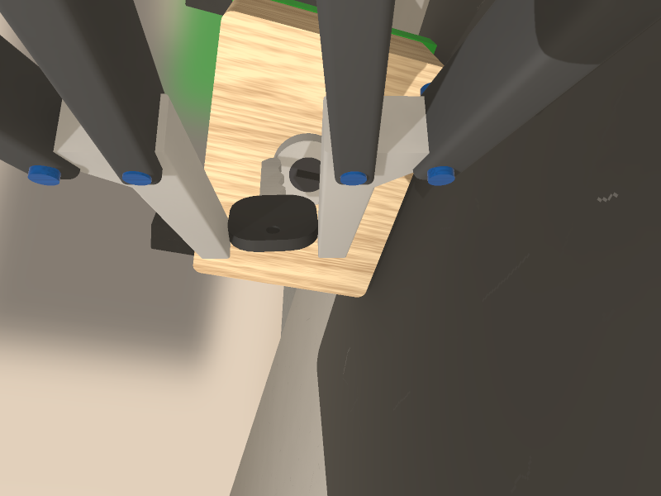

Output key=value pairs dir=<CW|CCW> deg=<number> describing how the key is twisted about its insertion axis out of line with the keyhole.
dir=CCW deg=14
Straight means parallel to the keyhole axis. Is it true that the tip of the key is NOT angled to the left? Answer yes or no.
no
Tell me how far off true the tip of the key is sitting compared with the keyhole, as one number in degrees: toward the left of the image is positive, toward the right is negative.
2°
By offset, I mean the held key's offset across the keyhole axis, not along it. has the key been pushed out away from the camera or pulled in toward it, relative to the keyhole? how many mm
pulled in toward the camera, 6.2 mm
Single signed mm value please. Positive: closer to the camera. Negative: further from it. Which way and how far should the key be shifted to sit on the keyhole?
-6.2
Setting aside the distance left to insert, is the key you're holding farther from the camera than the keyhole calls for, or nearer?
Nearer
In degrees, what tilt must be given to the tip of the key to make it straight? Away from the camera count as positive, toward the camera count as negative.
-2°
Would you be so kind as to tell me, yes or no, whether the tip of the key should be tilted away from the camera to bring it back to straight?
No
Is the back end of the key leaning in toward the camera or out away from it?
toward
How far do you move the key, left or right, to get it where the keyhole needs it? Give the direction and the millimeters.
12.9 mm right
